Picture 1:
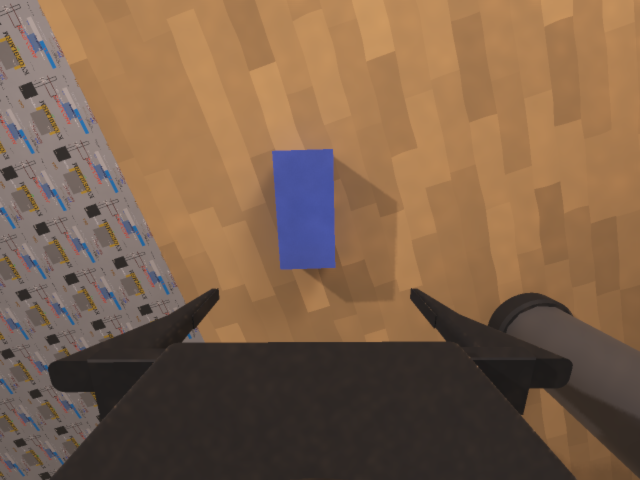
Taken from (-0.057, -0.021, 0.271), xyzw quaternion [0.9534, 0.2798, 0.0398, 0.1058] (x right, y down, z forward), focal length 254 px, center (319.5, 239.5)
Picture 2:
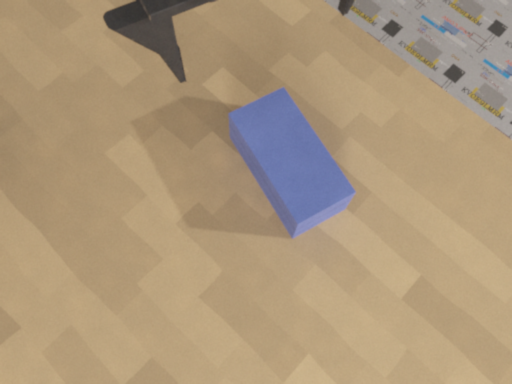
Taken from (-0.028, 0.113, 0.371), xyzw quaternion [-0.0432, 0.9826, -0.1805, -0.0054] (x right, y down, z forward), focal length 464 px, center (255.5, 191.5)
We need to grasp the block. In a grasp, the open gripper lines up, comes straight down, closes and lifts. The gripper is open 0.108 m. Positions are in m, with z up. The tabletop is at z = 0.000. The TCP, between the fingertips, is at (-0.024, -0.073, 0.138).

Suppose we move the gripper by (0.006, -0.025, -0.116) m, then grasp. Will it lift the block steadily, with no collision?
No

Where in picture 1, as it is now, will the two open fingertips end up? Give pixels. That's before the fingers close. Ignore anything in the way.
(255, 267) and (360, 267)

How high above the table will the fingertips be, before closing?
0.023 m

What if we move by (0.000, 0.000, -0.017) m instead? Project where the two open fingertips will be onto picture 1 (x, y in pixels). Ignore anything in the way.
(229, 281) and (400, 281)

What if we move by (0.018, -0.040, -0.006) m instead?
(218, 354) and (391, 353)

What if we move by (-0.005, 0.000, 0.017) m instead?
(197, 303) and (415, 303)

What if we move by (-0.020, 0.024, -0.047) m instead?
(234, 224) and (385, 225)
